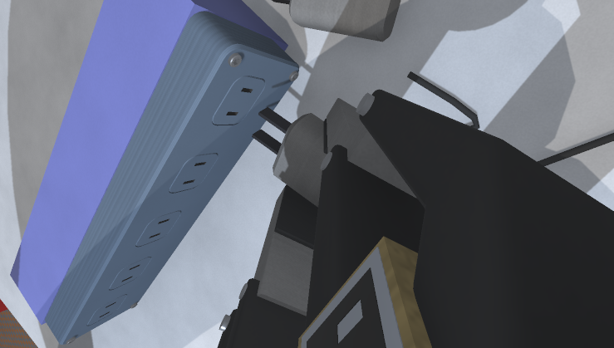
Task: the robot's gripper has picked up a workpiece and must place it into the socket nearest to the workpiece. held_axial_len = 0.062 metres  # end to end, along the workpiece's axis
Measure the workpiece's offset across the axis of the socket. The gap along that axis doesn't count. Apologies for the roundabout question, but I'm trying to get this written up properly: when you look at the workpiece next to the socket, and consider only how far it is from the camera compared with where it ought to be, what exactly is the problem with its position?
It's too far from the camera

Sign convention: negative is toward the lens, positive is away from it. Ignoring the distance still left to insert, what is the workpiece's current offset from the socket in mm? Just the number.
6.0

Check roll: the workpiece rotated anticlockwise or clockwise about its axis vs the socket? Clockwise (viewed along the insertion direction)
Anticlockwise

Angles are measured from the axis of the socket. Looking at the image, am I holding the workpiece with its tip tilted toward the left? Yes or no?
Yes

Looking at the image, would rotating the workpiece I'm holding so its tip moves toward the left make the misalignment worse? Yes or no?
Yes

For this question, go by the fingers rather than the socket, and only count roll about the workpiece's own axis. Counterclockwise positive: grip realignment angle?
-20°

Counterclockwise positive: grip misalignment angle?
+20°
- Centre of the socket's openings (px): (239, 102)
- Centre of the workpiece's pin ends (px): (259, 121)
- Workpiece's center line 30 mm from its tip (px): (314, 160)
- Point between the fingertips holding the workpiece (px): (325, 164)
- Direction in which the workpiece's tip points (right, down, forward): [-0.81, -0.58, 0.12]
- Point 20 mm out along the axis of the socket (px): (269, 134)
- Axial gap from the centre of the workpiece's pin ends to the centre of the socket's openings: 9.8 mm
